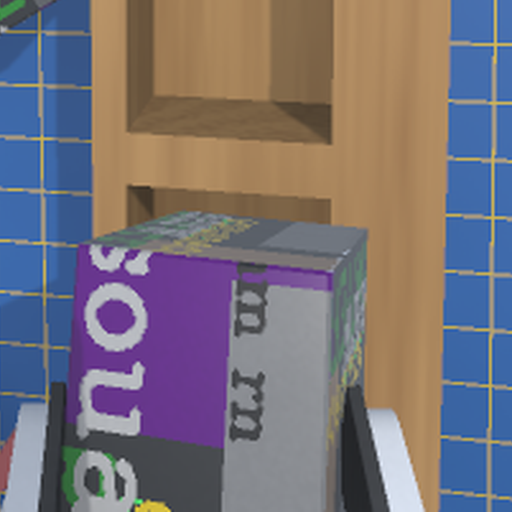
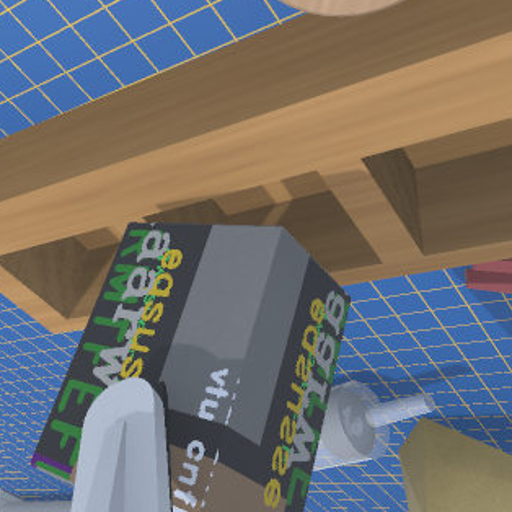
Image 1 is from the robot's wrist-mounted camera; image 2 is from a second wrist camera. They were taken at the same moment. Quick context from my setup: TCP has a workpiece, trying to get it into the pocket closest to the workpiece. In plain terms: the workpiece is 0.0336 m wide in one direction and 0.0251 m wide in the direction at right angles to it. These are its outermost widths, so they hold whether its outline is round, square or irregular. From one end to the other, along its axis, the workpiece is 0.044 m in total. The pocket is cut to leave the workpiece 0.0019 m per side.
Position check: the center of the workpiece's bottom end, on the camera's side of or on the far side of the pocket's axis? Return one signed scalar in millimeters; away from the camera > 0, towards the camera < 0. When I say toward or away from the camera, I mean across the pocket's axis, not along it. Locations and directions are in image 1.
-1.6
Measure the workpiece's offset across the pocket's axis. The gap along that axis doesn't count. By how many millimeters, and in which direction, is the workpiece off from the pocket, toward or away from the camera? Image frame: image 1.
1.6 mm toward the camera
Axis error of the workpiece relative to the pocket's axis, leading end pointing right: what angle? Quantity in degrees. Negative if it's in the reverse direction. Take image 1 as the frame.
8.2
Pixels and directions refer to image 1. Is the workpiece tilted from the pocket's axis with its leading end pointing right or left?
Right
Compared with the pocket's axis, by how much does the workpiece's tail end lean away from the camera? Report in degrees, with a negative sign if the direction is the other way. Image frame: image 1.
-14.5
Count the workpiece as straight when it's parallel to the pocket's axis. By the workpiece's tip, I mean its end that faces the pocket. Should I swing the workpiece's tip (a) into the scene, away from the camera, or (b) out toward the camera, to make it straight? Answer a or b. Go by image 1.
b
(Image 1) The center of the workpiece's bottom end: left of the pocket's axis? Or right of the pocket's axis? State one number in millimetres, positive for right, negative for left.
6.4
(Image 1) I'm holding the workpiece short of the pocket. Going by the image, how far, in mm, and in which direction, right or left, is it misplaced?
6.4 mm, right
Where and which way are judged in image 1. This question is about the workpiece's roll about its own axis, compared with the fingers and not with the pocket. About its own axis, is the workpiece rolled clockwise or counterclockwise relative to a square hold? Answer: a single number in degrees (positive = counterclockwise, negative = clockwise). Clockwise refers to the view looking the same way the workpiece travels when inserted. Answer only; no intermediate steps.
-3.4
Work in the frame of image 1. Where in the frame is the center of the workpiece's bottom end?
(268, 349)
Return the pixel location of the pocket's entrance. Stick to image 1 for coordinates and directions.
(225, 320)
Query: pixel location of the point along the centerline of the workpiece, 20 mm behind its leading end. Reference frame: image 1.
(239, 385)
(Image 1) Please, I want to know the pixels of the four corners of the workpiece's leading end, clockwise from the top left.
(183, 210), (367, 228), (361, 504), (169, 470)
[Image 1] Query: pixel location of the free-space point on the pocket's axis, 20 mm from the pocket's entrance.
(207, 395)
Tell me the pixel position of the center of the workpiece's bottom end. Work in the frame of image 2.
(236, 256)
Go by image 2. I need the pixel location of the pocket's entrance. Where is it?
(259, 239)
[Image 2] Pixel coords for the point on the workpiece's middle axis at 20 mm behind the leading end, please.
(202, 363)
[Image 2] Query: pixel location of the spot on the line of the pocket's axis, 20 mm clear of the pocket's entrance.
(250, 333)
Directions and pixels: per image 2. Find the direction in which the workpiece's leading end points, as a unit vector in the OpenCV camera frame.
[0.36, -0.81, 0.46]
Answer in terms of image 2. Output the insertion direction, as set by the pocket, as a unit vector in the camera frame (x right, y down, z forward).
[0.21, -0.70, 0.68]
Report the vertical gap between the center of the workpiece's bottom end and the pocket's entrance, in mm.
8.2
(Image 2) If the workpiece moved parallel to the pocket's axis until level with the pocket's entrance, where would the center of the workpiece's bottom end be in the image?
(240, 220)
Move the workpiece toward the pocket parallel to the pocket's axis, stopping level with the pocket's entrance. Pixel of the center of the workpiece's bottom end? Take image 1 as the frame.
(272, 321)
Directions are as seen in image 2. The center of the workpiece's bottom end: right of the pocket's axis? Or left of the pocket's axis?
Left
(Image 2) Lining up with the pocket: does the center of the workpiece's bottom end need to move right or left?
Right
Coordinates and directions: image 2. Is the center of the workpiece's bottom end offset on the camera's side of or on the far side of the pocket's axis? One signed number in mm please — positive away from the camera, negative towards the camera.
-5.2
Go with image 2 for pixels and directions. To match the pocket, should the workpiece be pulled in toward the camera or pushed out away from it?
Pushed out
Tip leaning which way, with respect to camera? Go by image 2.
Toward the camera.
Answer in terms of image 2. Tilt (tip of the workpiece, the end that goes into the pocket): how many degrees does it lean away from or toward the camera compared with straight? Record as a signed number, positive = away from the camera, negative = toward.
-13.3°
